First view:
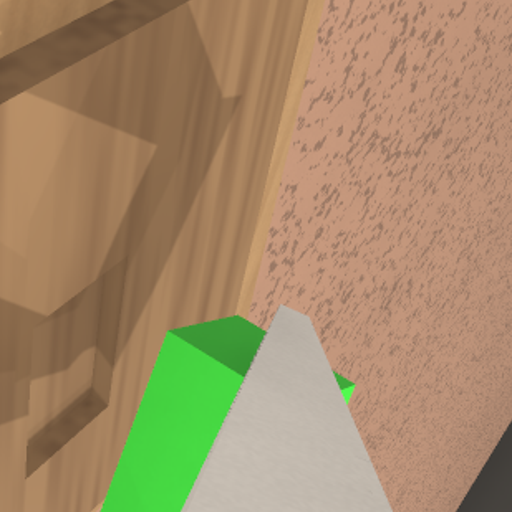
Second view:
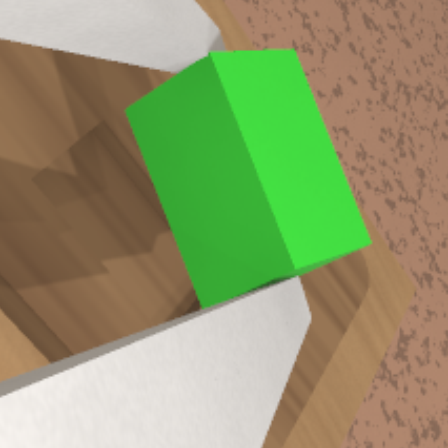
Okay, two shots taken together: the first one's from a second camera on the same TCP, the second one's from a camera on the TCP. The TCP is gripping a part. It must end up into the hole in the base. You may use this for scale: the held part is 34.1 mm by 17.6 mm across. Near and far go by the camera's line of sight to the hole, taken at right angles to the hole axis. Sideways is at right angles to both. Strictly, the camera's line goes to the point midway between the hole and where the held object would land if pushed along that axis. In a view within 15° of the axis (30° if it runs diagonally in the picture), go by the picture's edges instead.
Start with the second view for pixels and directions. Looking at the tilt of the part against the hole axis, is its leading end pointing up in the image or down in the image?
down
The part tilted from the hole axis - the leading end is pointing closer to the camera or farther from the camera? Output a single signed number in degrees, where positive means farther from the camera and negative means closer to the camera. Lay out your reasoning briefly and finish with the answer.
Leading end at [207, 200]
20 mm back along its center line: [287, 156]
If it were straight, that would be at [300, 164]
The difference has a component of 8.2 px closer to the camera
At about 3.97 px/mm, that's 8.2 / 3.97 = 2.1 mm
Its rear end leans asin(2.1 / 20) = 6° that way, so its leading end points farther from the camera
Final answer: 6
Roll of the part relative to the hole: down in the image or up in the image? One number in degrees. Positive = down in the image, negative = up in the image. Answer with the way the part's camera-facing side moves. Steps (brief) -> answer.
Across its leading end, its midline runs from [170, 105] to [245, 296]
Matched to the hole, that would run from [134, 119] to [275, 274]
So it's rolled about 27° up in the image
Final answer: -27
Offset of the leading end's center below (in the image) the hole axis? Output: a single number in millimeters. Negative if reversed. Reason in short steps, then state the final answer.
Leading end at [207, 200], hole at [137, 232]
Gap along the axis ≈ 16.4 mm
Pushed straight in, it lands at [138, 226]
Its miss has a component of 4.9 px up in the image
Scale that way ≈ 5.85 px/mm
Offset = 4.9 / 5.85 = 0.8 mm
Final answer: -0.8
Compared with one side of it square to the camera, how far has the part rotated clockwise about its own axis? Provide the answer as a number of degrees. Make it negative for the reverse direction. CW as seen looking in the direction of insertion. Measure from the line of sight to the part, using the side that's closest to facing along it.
13
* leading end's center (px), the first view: [165, 423]
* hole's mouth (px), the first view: [75, 371]
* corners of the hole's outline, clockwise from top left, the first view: [33, 327], [128, 255], [108, 406], [25, 479]
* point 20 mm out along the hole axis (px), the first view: [181, 442]
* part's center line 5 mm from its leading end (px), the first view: [191, 440]
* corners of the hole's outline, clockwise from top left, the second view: [30, 179], [103, 119], [225, 275], [171, 345]
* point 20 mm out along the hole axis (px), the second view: [223, 199]
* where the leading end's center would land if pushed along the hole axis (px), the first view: [79, 365]
